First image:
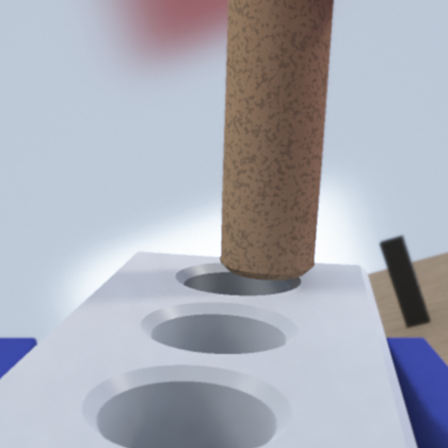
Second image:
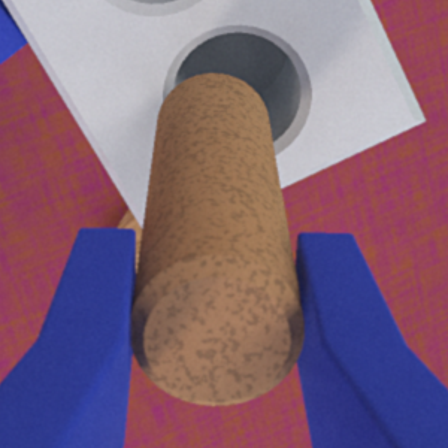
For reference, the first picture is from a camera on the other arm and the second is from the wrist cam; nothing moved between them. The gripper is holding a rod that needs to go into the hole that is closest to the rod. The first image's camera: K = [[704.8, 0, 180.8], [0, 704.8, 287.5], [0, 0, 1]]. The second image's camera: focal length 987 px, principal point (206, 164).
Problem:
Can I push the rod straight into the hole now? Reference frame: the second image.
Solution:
Not yet. Shift the rod 5.2 mm right and 4.6 mm towards the camera. Then push it straight in.
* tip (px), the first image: (266, 269)
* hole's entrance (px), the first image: (237, 277)
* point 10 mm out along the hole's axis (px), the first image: (239, 236)
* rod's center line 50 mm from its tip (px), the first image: (278, 49)
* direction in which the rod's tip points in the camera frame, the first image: [-0.02, 0.96, 0.29]
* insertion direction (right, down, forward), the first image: [-0.02, 0.96, 0.28]
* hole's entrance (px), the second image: (237, 97)
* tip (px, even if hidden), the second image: (212, 123)
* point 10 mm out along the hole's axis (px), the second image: (238, 114)
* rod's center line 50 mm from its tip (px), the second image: (215, 235)
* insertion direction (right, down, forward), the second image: [0.00, -0.39, 0.92]
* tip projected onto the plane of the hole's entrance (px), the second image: (212, 120)
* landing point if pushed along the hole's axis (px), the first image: (266, 277)
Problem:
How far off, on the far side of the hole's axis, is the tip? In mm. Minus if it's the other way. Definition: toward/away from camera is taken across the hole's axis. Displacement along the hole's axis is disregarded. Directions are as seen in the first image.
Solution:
1.6
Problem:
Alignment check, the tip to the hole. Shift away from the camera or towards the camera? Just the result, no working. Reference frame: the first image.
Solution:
towards
